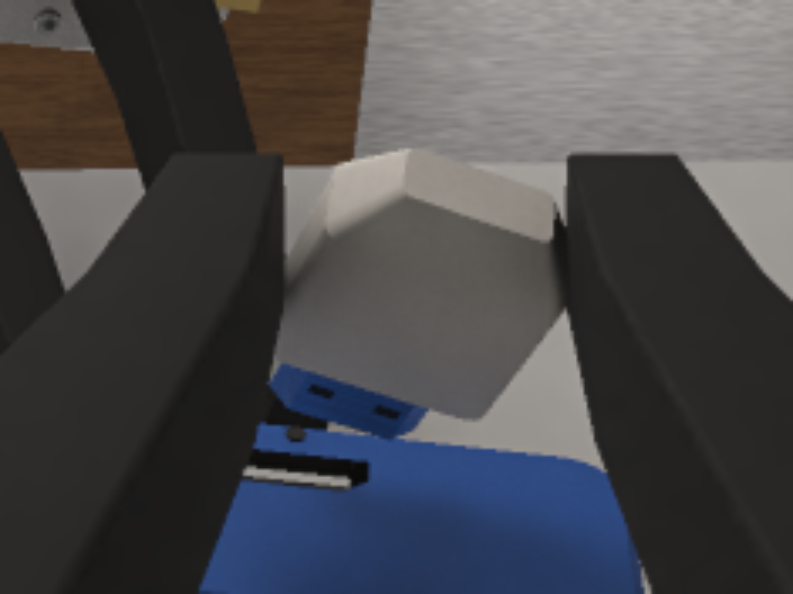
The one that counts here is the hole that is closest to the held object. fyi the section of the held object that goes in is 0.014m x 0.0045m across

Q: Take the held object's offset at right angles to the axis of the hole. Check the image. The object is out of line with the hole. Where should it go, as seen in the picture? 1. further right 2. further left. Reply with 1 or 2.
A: 2

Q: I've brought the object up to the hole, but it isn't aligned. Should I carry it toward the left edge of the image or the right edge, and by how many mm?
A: The left edge, 4 mm

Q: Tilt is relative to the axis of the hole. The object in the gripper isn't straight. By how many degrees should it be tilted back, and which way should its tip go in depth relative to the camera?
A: 24°, tip toward the camera

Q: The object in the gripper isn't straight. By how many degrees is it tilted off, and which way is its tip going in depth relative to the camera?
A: 24°, tip away from the camera

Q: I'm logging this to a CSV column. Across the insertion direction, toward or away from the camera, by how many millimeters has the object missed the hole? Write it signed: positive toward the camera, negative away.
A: 3

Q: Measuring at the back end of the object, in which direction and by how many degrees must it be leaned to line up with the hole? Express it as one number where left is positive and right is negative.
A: +15°

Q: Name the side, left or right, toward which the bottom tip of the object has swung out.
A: left

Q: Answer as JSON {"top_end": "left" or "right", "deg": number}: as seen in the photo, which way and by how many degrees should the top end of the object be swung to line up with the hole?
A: {"top_end": "left", "deg": 15}
